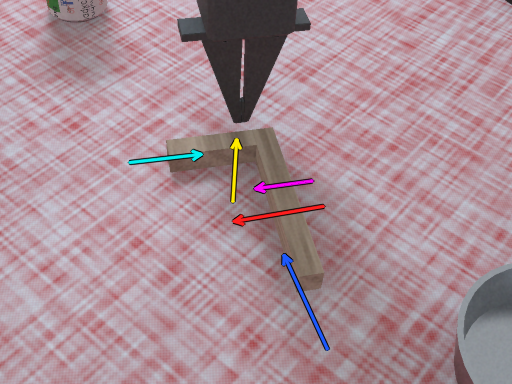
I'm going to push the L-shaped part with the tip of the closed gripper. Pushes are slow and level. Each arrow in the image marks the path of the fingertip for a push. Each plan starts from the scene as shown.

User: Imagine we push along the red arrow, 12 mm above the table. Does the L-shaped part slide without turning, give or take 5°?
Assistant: No.

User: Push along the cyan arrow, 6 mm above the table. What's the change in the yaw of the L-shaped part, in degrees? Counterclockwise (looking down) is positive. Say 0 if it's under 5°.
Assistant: -12
